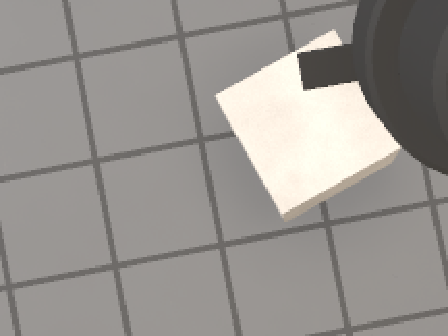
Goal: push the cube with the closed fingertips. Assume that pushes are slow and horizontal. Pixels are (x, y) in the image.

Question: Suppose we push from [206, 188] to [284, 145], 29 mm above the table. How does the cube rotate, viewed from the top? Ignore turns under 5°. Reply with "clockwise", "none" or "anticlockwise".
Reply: none
